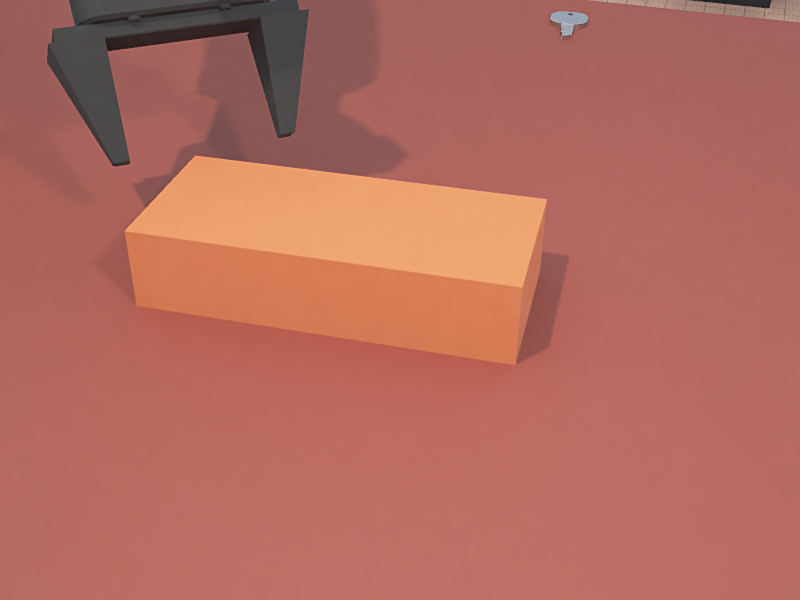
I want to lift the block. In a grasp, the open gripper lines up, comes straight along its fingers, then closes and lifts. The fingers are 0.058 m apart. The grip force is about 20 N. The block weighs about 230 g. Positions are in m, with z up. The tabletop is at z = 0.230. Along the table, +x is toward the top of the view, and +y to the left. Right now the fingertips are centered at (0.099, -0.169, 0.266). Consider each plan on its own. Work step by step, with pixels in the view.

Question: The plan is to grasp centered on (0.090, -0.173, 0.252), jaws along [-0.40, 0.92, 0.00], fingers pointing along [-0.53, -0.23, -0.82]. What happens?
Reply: Open fingertips: (140, 208) and (289, 179)
Their height above the table: 0.022 m
Way in: clear.
The fingers overlap it by 0.012 m from their tips.
They meet a corner or a slope.
That's too steep for friction to hold.
Answer: It slips out as the fingers close.

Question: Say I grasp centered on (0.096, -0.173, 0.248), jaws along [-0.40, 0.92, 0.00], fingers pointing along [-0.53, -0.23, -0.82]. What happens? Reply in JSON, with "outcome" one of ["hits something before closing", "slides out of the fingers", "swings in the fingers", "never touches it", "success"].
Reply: Open fingertips: (145, 210) and (291, 182)
Their height above the table: 0.018 m
Way in: clear.
The fingers overlap it by 0.017 m from their tips.
They meet a corner or a slope.
That's too steep for friction to hold.
Answer: {"outcome": "slides out of the fingers"}
